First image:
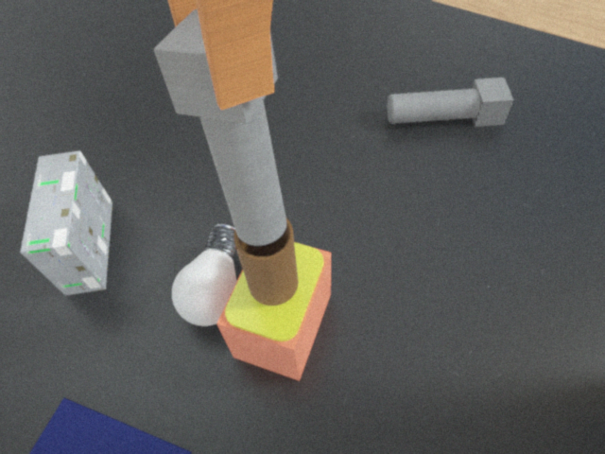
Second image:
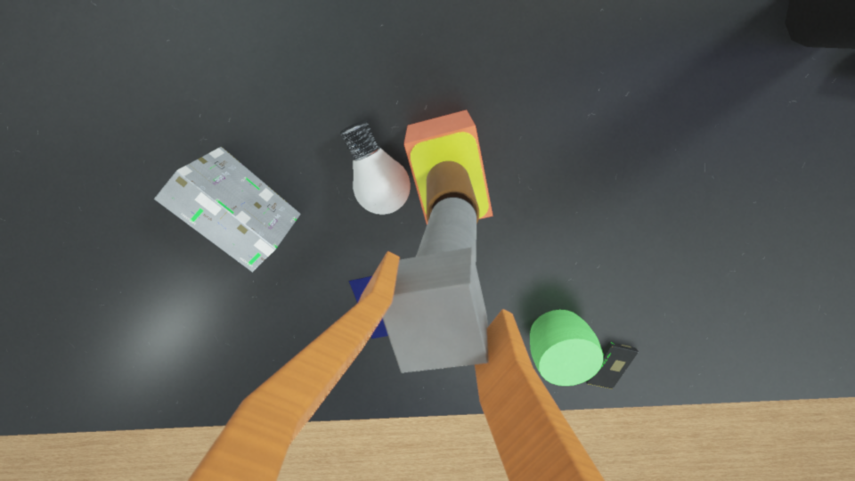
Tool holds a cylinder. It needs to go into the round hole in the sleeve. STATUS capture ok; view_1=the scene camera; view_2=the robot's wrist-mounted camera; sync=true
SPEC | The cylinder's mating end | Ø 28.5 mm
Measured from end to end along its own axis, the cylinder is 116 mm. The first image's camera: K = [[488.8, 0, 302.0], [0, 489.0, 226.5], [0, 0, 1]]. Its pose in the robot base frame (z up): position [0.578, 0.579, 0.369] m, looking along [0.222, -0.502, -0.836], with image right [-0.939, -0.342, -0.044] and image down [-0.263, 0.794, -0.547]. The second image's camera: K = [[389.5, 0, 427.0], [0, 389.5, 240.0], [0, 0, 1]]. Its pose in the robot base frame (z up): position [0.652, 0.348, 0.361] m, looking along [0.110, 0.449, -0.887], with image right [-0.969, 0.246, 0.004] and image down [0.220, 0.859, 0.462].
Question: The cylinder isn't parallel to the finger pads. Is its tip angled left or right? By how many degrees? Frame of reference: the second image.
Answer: Right, 6.7°
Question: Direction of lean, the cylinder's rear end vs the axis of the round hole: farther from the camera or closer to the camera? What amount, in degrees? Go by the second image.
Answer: Closer, 5.7°
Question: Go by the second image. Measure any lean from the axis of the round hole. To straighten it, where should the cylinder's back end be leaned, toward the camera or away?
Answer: It should be leaned away from the camera.
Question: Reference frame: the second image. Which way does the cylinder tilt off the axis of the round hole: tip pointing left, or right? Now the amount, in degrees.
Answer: Right, 6.4°
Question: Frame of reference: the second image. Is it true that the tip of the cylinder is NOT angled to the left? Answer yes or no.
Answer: yes
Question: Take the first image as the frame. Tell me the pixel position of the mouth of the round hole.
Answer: (263, 234)
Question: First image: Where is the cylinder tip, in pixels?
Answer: (261, 227)
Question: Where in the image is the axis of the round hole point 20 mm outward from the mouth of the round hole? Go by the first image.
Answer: (259, 214)
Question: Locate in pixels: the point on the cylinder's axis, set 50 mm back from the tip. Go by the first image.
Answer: (244, 160)
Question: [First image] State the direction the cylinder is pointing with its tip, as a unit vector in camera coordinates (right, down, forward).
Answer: [0.10, 0.65, 0.75]
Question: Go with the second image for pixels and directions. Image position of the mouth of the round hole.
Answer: (452, 214)
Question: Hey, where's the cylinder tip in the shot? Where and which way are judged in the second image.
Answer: (453, 219)
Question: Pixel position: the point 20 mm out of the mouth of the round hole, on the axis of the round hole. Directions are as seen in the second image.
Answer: (454, 227)
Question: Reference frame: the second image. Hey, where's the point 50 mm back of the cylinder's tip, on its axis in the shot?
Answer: (447, 252)
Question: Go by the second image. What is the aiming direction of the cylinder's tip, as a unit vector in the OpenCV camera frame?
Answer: [0.12, -0.39, 0.91]
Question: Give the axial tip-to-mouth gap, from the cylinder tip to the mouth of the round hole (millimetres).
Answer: 7.1 mm
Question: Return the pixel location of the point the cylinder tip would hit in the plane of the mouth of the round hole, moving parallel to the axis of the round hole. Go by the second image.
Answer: (452, 214)
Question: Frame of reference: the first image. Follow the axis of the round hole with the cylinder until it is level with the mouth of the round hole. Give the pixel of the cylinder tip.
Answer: (263, 234)
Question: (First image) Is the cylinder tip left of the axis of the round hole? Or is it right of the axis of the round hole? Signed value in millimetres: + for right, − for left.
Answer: -0.1
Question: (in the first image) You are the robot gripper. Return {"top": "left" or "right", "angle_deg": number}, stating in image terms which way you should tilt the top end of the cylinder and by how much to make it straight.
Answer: {"top": "right", "angle_deg": 1.7}
